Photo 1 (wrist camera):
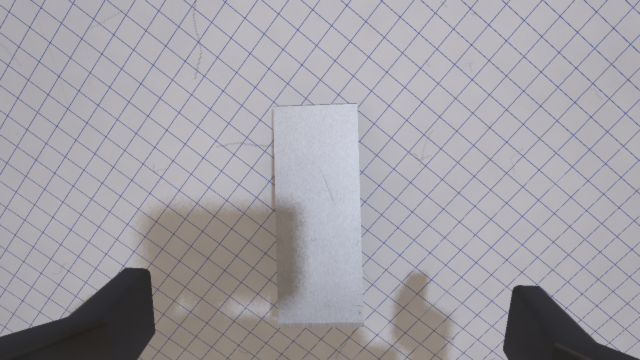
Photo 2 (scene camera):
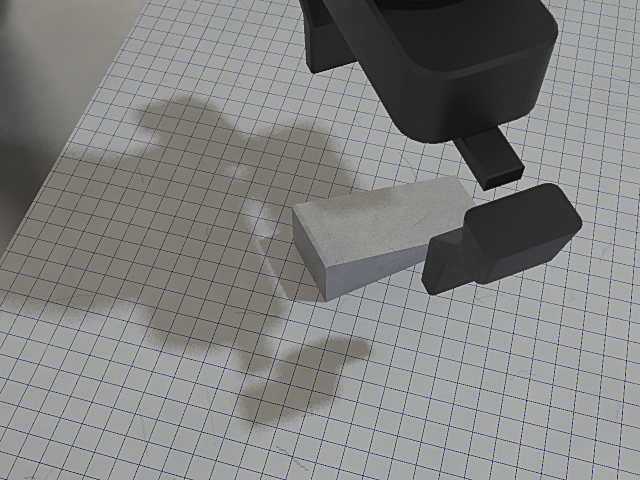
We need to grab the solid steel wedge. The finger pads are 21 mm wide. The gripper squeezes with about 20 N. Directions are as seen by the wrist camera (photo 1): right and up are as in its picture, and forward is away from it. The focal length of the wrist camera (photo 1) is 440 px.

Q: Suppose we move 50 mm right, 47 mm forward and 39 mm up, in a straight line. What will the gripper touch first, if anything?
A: The solid steel wedge

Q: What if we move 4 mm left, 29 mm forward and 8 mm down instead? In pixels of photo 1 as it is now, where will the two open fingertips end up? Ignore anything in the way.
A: [174, 301] and [458, 315]

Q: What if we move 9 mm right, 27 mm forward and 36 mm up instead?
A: [210, 171] and [499, 181]

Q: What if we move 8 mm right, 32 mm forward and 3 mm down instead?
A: [213, 285] and [491, 298]

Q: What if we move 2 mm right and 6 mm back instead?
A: [151, 309] and [524, 327]
